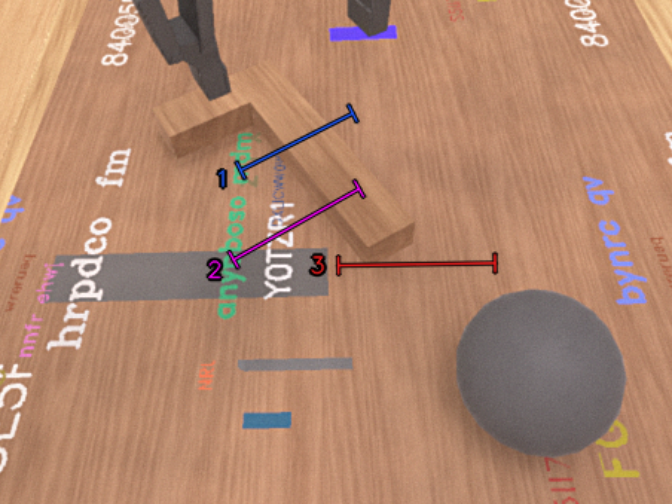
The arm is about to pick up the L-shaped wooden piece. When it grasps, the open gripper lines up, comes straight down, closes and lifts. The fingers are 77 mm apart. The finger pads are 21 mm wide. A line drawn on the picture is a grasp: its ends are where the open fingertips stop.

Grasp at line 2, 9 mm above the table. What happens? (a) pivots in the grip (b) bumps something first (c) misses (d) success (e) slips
b
